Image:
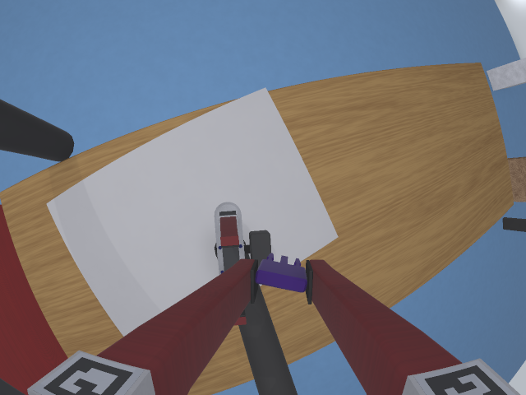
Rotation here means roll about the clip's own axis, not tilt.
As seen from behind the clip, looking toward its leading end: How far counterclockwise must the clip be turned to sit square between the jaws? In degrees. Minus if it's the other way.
11
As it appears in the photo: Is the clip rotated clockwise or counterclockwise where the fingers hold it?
Clockwise
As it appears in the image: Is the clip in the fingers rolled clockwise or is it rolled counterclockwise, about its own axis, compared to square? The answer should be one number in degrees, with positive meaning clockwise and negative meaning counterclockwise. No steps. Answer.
11
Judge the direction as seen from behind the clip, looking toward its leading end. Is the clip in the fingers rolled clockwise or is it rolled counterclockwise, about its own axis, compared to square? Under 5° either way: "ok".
Clockwise
